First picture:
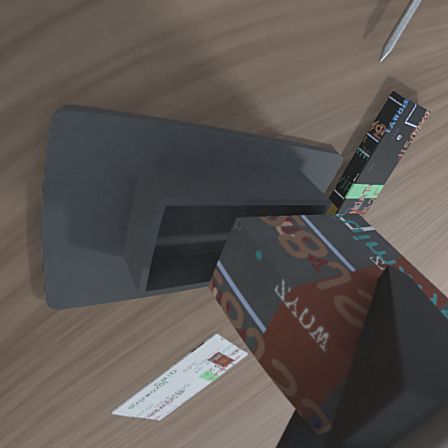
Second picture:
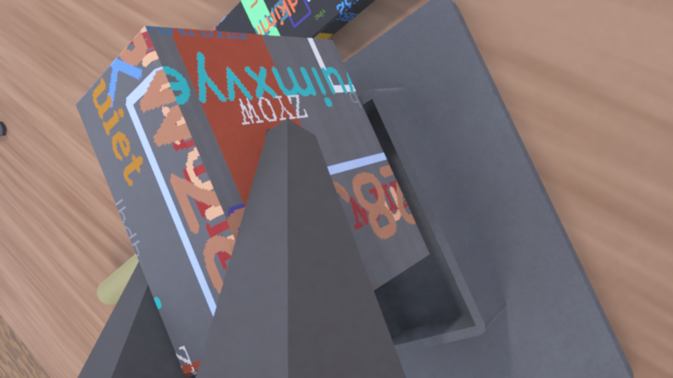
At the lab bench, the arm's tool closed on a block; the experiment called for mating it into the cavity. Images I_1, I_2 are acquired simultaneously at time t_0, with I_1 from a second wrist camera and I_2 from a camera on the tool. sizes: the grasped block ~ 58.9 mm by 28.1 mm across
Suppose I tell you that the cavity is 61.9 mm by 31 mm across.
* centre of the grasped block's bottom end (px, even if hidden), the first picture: [289, 244]
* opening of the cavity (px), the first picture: [242, 244]
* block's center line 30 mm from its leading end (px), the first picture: [344, 306]
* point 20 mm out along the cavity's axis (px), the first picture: [277, 290]
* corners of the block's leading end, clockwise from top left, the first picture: [236, 217], [354, 213], [324, 261], [210, 282]
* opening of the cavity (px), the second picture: [376, 229]
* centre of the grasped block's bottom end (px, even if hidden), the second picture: [341, 166]
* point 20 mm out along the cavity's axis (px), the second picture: [332, 250]
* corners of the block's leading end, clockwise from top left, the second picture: [268, 94], [333, 45], [426, 250], [349, 279]
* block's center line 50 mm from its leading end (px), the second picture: [191, 206]
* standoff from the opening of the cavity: 2.5 mm
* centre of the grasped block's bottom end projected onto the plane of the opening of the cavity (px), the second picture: [347, 165]
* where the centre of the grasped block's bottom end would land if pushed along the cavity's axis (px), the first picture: [285, 239]
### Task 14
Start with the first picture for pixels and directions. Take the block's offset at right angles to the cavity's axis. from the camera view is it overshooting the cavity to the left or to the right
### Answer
to the right
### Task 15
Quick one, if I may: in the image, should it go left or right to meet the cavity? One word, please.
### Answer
left
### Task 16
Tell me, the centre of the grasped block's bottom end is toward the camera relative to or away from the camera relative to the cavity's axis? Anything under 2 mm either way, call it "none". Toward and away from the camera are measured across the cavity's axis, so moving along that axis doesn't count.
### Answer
away
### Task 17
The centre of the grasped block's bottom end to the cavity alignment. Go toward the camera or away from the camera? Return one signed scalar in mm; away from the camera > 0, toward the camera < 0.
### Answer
-14.4
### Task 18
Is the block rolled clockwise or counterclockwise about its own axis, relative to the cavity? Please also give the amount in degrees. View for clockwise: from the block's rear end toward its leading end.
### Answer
0 deg
